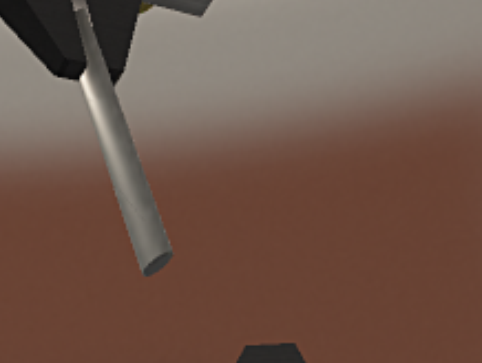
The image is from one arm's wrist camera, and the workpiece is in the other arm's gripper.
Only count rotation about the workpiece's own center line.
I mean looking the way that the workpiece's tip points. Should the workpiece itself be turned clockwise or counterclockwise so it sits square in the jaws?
clockwise
